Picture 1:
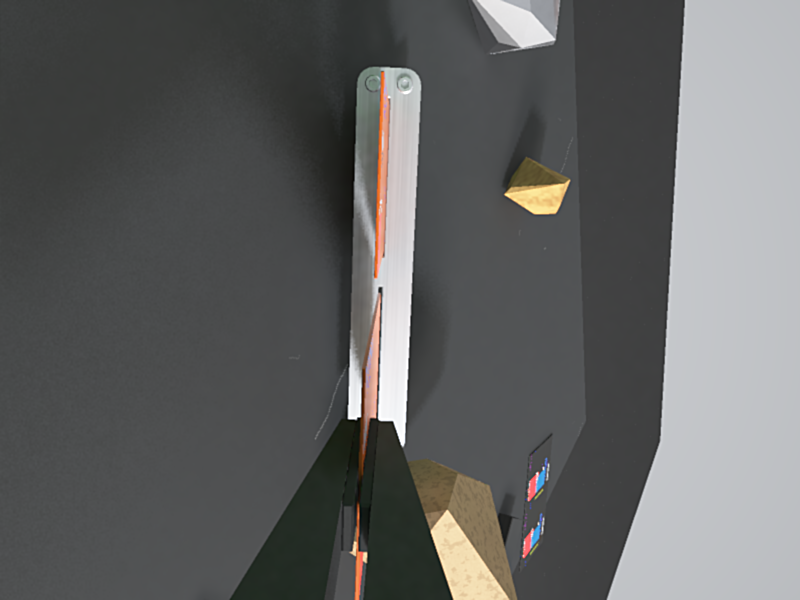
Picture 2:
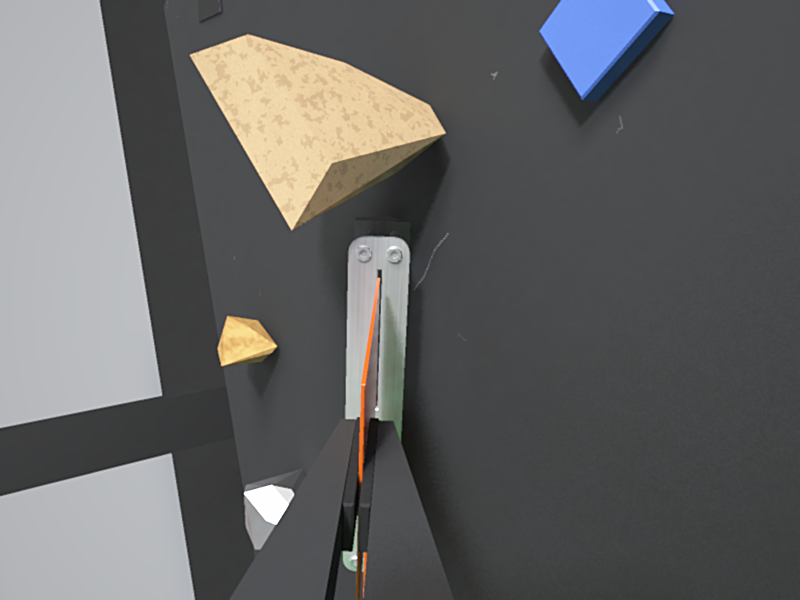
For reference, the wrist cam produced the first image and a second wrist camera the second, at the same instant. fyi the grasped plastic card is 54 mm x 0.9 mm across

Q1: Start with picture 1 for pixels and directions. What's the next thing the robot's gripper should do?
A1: It's lined up and straight, so slide it straight in.
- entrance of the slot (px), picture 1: [377, 358]
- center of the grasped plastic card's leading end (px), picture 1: [376, 367]
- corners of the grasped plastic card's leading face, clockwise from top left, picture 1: [377, 296], [380, 296], [375, 434], [372, 434]
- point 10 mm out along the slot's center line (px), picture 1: [376, 367]
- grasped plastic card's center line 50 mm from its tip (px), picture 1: [369, 422]
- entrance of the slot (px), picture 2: [377, 342]
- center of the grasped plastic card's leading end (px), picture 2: [376, 351]
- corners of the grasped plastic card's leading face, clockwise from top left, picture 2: [377, 281], [380, 282], [375, 417], [373, 417]
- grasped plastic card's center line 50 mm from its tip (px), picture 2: [368, 419]
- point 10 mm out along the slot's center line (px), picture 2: [376, 352]
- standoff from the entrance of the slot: 10.0 mm
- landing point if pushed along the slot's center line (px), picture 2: [377, 341]
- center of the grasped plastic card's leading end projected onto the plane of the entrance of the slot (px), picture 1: [377, 358]
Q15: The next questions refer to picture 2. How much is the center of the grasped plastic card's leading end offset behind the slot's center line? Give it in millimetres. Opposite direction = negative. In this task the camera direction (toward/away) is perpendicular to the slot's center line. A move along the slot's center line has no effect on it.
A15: 0.0
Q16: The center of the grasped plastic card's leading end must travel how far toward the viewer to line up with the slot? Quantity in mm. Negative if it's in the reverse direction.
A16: 0.0
